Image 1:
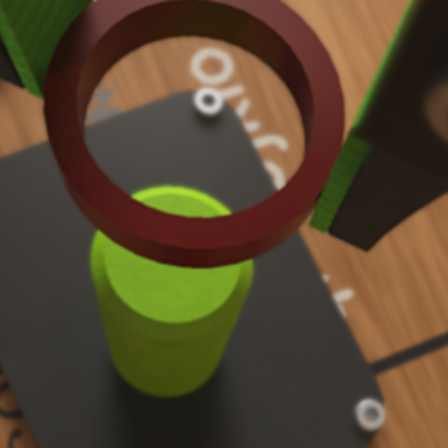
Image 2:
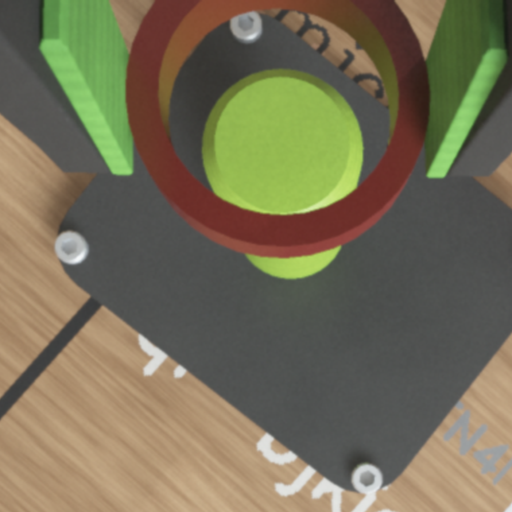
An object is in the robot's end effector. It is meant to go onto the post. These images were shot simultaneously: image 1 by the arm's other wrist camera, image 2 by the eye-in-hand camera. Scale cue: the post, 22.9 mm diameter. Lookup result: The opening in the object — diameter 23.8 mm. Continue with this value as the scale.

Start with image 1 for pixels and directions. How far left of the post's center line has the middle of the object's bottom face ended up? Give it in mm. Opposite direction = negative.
-1.2
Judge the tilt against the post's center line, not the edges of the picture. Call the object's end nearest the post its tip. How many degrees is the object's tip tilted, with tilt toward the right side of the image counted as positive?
2.0°
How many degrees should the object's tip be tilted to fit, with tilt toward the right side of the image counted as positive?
-2.0°
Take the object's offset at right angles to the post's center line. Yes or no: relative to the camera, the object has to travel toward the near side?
Yes
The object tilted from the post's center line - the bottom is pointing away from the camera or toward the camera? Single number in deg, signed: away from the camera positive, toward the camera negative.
0.9
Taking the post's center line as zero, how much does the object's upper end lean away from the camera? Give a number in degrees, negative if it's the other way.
-0.9
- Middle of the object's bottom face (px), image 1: [196, 136]
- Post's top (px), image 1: [173, 256]
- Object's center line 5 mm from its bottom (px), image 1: [197, 110]
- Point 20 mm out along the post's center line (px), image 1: [179, 191]
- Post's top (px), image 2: [282, 145]
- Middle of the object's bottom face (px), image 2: [280, 118]
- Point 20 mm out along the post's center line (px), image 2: [276, 85]
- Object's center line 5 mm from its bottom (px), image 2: [279, 99]
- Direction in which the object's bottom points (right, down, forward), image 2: [-0.07, 0.01, 1.00]
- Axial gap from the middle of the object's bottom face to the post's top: 23.5 mm
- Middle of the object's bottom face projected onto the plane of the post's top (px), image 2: [286, 181]
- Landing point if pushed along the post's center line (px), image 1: [185, 224]
